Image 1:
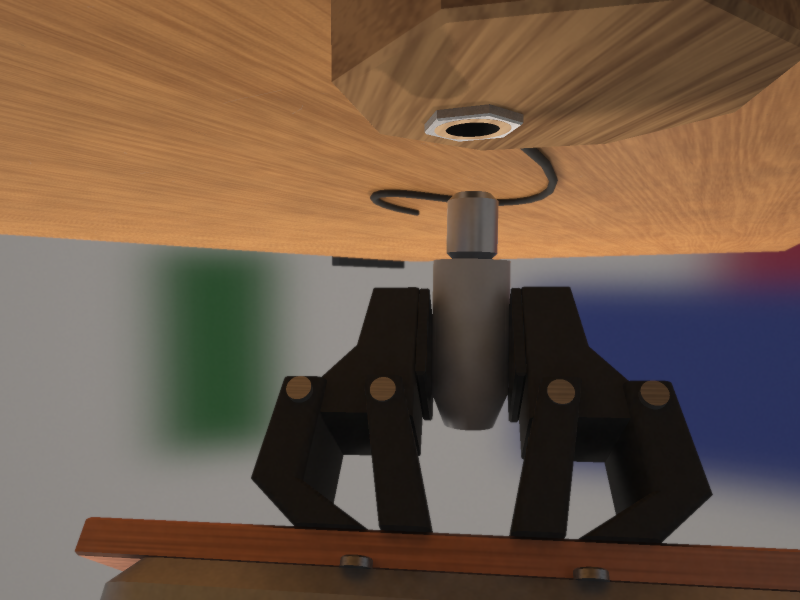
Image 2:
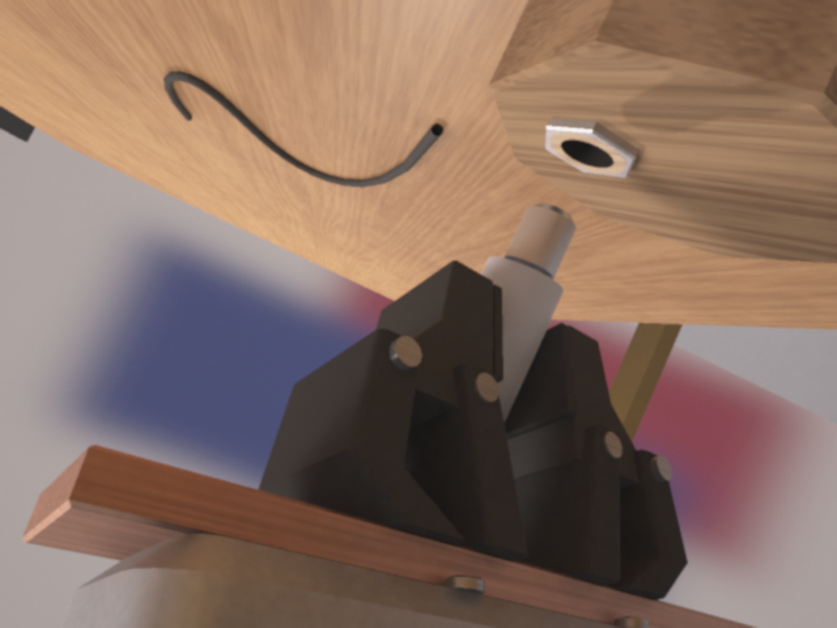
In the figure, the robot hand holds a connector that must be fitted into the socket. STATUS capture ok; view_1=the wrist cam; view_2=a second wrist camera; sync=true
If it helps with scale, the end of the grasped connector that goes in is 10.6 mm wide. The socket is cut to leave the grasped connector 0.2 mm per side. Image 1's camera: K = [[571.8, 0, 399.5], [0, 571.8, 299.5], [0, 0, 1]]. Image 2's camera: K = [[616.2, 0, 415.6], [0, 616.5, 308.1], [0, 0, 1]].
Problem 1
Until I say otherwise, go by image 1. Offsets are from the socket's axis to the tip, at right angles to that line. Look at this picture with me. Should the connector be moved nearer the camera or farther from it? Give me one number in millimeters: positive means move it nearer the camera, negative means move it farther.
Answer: +1.9 mm
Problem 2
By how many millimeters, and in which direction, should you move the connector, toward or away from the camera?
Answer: 1.9 mm toward the camera
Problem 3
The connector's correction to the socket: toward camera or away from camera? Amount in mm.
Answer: Toward camera, 1.9 mm.
